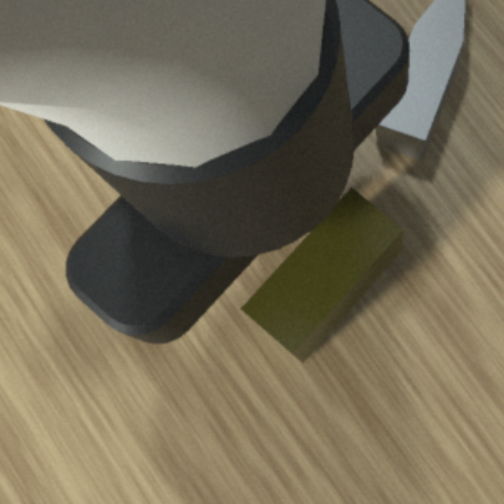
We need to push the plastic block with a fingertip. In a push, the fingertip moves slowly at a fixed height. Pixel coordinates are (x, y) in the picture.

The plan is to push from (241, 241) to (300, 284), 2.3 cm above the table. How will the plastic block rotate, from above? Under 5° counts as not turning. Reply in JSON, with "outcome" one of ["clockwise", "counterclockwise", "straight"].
{"outcome": "counterclockwise"}
